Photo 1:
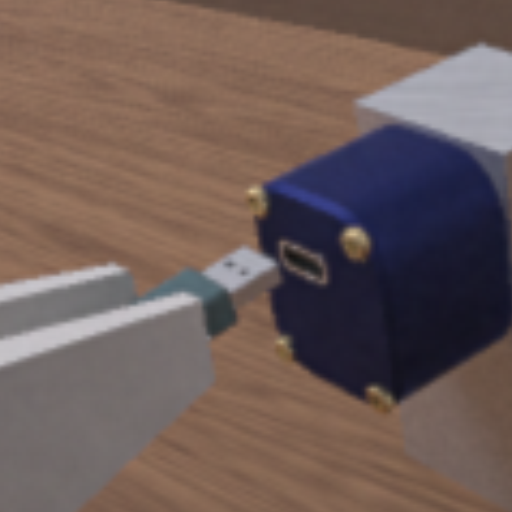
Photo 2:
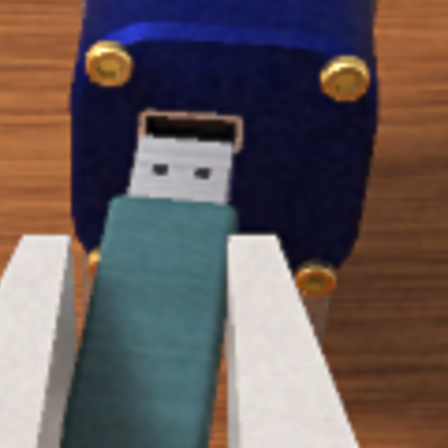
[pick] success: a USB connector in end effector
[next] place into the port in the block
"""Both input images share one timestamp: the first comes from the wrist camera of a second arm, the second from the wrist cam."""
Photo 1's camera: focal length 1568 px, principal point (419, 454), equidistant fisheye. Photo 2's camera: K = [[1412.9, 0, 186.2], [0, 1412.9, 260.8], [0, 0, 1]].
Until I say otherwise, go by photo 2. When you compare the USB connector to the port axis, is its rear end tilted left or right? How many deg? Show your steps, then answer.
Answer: Tip at (187, 151)
30 mm back along its center line: (153, 339)
If it were straight, that would be at (175, 319)
The difference has a component of 20.2 px left
At about 8.86 px/mm, that's 20.2 / 8.86 = 2.3 mm
Its rear end leans asin(2.3 / 30) = 4° that way, so its tip points right
Final answer: left, 4°

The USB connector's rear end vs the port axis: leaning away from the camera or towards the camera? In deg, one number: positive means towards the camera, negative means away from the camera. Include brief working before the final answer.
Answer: Tip at (187, 151)
30 mm back along its center line: (153, 339)
If it were straight, that would be at (175, 319)
The difference has a component of 22.8 px away from the camera
At about 6.14 px/mm, that's 22.8 / 6.14 = 3.7 mm
Its rear end leans asin(3.7 / 30) = 7° that way, so its tip points towards the camera
Final answer: -7

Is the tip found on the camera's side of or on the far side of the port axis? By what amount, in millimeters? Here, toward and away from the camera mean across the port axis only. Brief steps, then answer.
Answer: Photo 2: tip at (187, 151), port at (190, 132)
Photo 1: tip at (263, 263), port at (303, 262)
Let g be the gap along the axis, d the offset away from photo 2's camera, and s the offset to the right in photo 2
s ≈ -0.2 mm
In photo 2 it looks 2.4 mm out along the axis: 0.62 g + 0.79 d = 2.4
In photo 1 it looks -3.5 mm across the axis (down is positive): 0.83 d + 0.56 s = -3.5
Solving: g = 9.1 mm, d = -4.1 mm
Final answer: camera's side, 4.1 mm
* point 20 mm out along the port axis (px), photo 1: (224, 304)
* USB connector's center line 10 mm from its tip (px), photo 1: (222, 288)
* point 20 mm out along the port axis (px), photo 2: (183, 232)
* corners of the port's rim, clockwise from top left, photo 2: (145, 115), (237, 120), (235, 148), (144, 143)
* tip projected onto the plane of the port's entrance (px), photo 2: (190, 107)
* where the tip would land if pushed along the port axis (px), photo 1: (299, 244)

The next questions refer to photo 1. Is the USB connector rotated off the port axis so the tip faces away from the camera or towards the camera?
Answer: towards

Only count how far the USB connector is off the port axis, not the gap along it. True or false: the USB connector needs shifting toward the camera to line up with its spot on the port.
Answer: False

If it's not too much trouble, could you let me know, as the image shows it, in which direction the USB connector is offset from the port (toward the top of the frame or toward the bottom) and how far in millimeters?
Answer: Toward the top of the frame, 3.5 mm

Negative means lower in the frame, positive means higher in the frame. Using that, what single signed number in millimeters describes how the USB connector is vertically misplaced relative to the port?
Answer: +3.5 mm
